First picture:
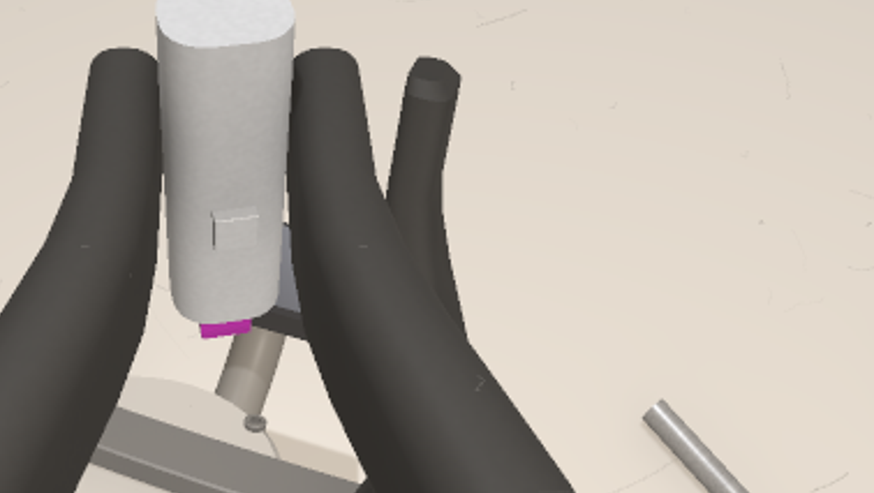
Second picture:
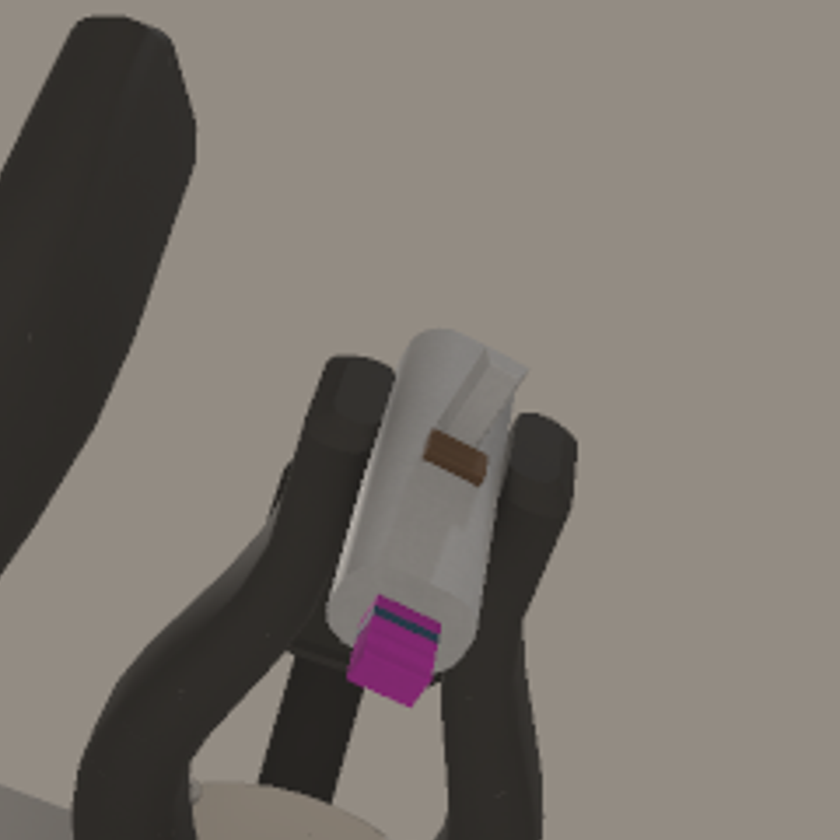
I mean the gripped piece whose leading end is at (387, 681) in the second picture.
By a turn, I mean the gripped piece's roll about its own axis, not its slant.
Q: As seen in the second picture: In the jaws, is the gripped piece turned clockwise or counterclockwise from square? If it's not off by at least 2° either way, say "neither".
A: Clockwise
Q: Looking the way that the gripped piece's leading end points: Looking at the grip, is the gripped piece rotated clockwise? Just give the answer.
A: No
